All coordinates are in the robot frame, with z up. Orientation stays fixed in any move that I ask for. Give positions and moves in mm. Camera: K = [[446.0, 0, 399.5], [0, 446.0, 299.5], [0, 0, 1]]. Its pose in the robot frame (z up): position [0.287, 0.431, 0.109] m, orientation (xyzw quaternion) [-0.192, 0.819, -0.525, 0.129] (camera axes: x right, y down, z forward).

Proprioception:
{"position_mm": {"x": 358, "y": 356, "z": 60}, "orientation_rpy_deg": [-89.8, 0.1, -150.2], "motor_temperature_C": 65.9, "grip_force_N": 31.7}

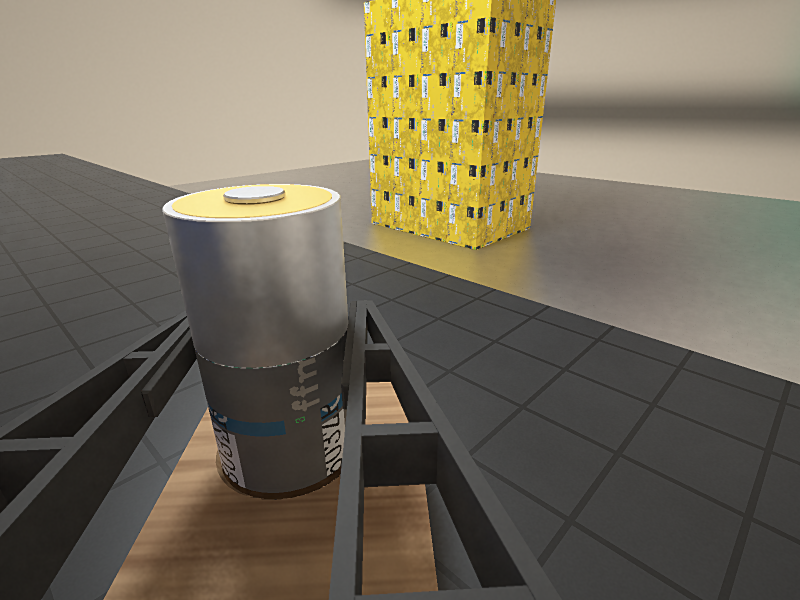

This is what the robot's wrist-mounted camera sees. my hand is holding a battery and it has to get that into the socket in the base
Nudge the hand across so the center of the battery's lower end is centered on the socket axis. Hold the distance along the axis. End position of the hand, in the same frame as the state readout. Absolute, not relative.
{"x": 358, "y": 356, "z": 60}
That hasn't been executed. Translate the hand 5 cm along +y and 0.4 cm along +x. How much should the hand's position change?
{"x": 4, "y": 50, "z": 0}
